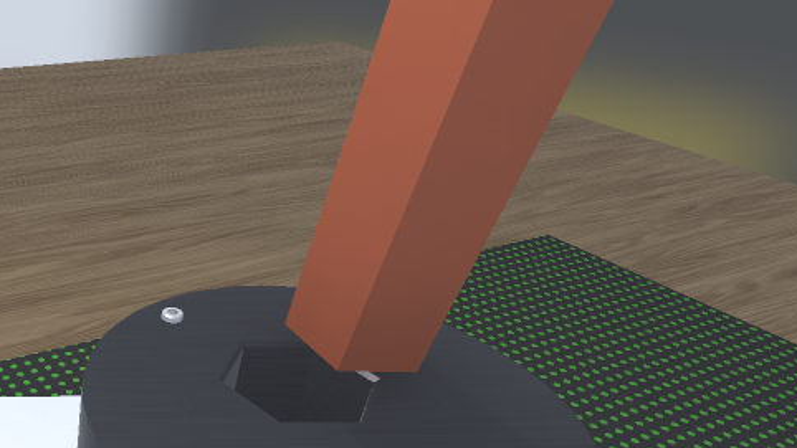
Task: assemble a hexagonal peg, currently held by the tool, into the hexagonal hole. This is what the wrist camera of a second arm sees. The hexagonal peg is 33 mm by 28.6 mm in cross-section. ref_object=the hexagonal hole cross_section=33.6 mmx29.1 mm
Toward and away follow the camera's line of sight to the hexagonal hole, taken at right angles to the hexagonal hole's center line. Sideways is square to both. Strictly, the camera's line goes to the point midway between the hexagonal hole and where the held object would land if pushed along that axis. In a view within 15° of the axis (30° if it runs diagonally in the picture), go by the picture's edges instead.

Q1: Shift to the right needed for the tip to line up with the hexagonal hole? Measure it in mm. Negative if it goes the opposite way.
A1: -8.7
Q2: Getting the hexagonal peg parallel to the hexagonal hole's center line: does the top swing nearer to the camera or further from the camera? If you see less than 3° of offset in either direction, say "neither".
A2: further
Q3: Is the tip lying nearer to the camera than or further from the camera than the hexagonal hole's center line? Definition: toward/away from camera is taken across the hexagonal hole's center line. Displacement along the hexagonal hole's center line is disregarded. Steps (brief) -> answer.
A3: Tip at [359, 325], hexagonal hole at [299, 378]
Gap along the axis ≈ 8.5 mm
Pushed straight in, it lands at [349, 358]
Its miss has a component of 31.6 px further from the camera
Scale that way ≈ 2.32 px/mm
Offset = 31.6 / 2.32 = 13.6 mm
Answer: further
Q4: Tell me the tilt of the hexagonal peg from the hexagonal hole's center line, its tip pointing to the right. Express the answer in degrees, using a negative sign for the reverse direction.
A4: -4
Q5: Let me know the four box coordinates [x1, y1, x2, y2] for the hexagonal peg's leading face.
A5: [287, 283, 432, 372]
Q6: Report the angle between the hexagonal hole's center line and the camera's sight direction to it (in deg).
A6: 59
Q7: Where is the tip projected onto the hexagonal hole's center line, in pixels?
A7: [309, 345]
